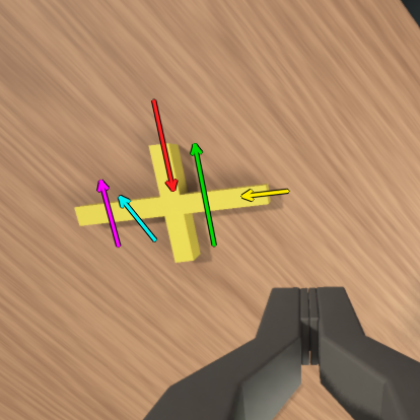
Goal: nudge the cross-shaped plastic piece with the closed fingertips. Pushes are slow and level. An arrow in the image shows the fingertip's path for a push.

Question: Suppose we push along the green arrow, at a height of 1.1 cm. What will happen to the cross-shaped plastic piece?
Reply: It slides, and turns counterclockwise by about 40° (seen from above).
